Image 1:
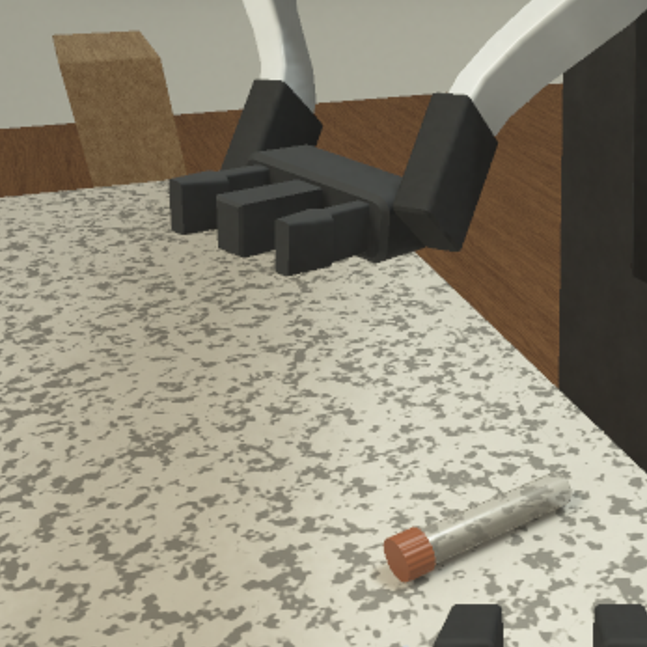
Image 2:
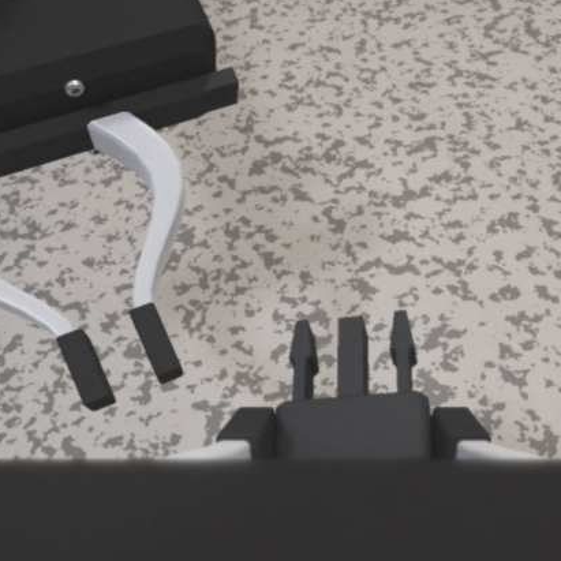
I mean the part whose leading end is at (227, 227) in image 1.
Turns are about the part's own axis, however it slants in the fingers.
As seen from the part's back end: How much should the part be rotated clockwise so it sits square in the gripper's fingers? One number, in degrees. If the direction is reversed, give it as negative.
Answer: 10
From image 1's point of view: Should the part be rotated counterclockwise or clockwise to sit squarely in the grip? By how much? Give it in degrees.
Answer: counterclockwise, 10°
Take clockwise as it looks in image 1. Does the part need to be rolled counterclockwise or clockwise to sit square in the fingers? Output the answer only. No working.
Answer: counterclockwise
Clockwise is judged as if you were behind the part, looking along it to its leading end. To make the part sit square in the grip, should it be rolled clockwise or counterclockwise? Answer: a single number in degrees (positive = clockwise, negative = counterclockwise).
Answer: 10
